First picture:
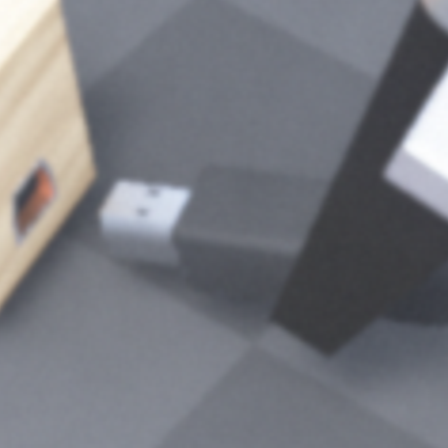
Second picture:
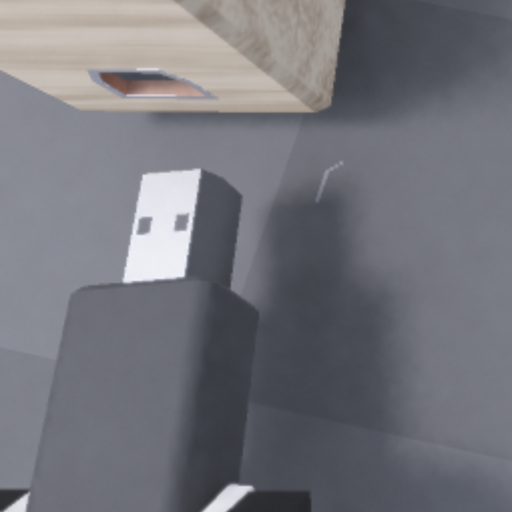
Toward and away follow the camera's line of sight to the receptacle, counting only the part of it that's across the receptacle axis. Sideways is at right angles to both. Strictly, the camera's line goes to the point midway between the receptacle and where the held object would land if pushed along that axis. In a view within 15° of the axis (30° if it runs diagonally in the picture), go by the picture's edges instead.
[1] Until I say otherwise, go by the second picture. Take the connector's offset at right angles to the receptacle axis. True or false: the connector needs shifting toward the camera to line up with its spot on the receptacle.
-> True
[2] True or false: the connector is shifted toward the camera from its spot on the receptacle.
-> False
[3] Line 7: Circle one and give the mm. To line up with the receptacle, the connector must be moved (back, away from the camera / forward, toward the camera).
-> Forward, toward the camera, 1.0 mm
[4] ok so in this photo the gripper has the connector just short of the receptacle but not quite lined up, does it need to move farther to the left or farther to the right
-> farther to the left
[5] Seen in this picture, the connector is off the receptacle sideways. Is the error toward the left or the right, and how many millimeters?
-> Toward the right, 5.4 mm
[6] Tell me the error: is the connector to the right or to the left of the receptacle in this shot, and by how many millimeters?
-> To the right, 5.4 millimeters
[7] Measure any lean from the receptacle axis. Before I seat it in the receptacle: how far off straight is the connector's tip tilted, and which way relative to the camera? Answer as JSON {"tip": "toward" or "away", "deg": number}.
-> {"tip": "away", "deg": 10.9}
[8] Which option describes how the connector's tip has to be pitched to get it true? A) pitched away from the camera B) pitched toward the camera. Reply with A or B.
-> B
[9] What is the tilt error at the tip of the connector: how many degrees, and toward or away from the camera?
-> 10.9° away from the camera
